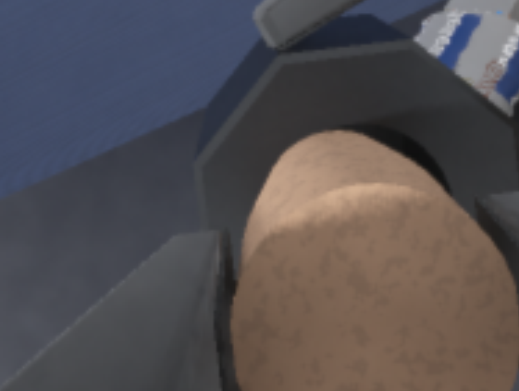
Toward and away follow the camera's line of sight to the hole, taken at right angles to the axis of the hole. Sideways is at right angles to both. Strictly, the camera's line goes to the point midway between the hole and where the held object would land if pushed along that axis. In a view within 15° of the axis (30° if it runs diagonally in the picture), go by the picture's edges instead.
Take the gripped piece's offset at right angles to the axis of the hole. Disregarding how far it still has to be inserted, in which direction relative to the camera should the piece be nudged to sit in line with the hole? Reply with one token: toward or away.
away

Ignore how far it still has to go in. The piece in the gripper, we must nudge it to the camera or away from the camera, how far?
Away from the camera, 3.2 mm.

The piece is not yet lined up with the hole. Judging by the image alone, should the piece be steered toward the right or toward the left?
Toward the right
